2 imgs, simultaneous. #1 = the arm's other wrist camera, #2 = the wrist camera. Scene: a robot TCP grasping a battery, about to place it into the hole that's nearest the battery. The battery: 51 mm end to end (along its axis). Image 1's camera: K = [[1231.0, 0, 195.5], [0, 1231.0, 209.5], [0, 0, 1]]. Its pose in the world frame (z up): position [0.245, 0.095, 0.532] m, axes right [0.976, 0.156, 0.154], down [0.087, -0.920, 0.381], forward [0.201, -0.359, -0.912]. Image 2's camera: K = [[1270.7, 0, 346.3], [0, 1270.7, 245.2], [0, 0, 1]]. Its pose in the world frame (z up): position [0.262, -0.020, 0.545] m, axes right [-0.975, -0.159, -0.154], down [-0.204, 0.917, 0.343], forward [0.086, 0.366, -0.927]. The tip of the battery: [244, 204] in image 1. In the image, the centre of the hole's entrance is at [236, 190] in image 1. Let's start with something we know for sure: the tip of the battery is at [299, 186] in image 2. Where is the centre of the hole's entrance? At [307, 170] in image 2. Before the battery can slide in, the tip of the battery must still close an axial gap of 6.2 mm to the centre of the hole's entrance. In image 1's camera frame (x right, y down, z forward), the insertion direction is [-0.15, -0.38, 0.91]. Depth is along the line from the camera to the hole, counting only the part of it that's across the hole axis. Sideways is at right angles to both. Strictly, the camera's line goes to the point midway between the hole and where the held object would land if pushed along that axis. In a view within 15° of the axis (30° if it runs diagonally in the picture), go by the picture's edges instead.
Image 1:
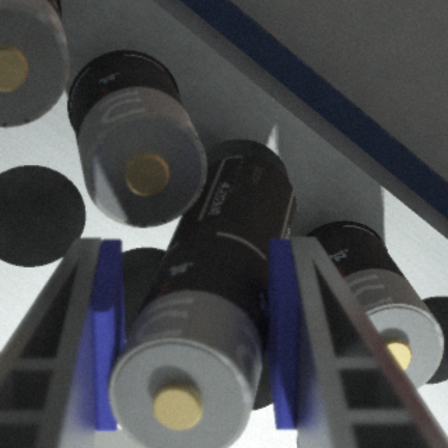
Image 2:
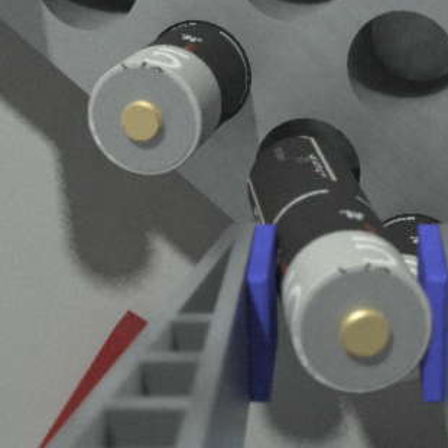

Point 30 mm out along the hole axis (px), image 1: [283, 284]
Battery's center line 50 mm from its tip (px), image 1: [178, 402]
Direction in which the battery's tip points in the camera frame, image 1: [0.16, -0.39, 0.91]
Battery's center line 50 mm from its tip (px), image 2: [363, 330]
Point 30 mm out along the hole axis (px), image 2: [261, 242]
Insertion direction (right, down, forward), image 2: [0.15, -0.34, 0.93]
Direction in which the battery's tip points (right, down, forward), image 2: [-0.16, -0.33, 0.93]
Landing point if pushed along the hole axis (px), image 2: [307, 173]
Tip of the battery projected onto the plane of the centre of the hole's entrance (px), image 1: [236, 187]
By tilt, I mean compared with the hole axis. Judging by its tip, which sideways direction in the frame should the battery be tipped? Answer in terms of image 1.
Left
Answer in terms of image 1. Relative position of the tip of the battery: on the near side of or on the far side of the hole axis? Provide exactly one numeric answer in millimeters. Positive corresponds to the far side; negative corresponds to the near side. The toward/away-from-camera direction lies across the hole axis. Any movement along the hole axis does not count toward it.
0
